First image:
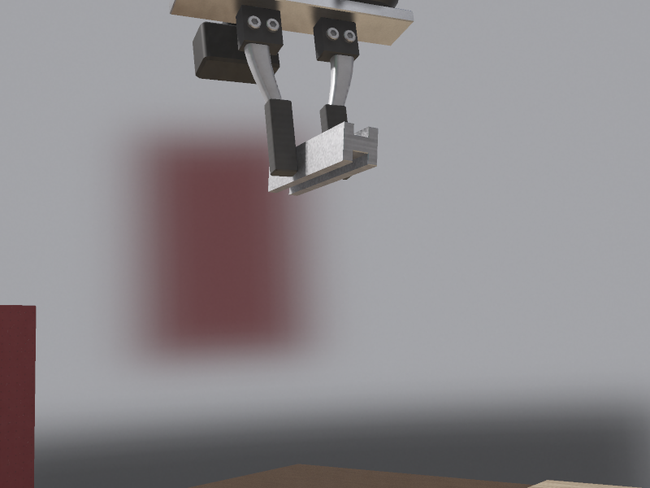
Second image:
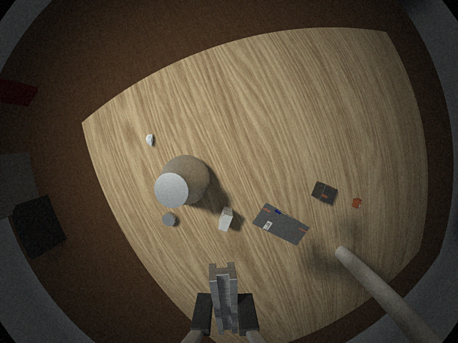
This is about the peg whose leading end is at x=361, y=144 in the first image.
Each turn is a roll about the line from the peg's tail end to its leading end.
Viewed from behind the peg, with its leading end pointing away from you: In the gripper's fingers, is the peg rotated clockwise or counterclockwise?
counterclockwise
